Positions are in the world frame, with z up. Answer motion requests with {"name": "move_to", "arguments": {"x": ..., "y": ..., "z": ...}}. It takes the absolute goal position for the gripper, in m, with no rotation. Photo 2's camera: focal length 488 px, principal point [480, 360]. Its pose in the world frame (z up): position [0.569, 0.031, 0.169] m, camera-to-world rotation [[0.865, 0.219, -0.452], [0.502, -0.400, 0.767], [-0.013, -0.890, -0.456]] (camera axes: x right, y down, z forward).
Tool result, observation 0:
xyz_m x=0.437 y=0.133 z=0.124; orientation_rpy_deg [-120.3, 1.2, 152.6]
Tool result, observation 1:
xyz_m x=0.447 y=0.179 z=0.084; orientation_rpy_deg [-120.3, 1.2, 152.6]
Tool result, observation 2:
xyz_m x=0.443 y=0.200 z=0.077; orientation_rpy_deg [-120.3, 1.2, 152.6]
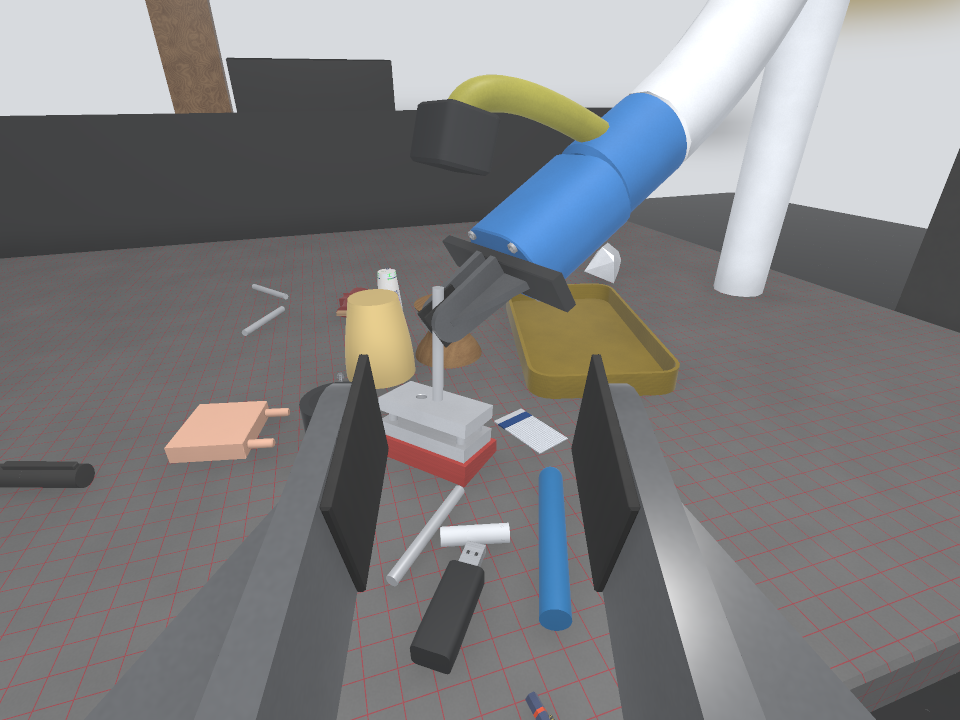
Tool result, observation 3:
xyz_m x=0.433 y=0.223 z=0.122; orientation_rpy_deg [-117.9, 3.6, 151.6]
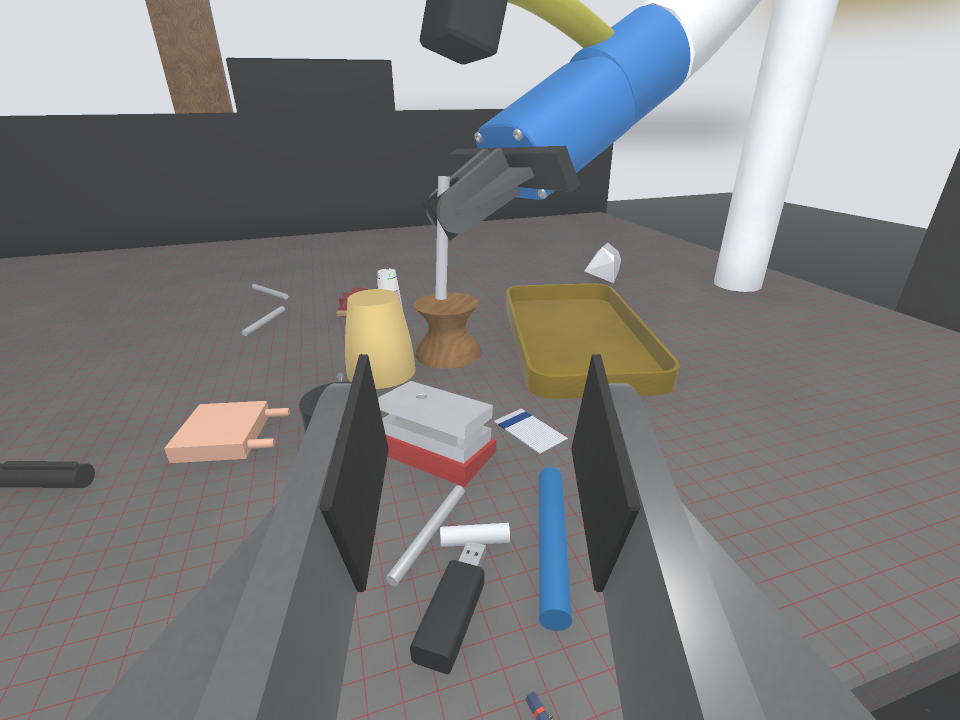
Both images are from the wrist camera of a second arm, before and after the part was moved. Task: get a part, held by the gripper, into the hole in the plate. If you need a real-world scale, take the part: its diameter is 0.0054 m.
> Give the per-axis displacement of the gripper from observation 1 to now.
x=-0.014 y=0.044 z=0.038
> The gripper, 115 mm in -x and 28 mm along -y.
{"name": "move_to", "arguments": {"x": 0.318, "y": 0.195, "z": 0.122}}
